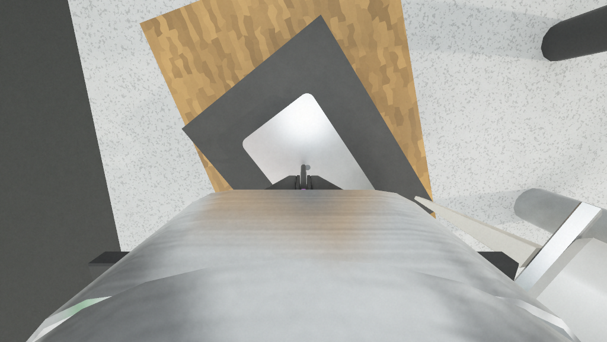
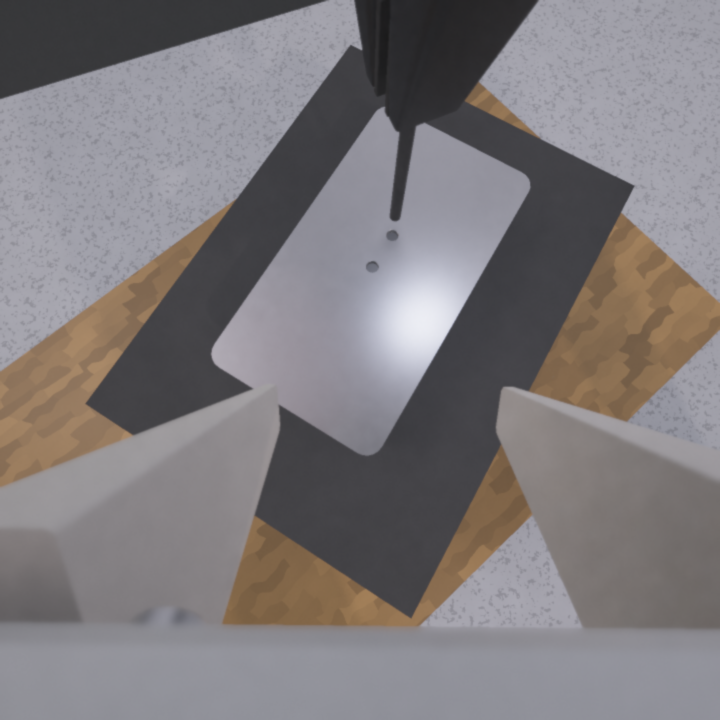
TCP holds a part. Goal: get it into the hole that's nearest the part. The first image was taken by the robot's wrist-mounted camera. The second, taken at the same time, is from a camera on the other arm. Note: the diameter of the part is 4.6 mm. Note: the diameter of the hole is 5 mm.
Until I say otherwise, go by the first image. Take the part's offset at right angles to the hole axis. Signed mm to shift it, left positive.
-4 mm
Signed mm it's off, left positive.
4 mm
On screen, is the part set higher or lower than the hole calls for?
higher
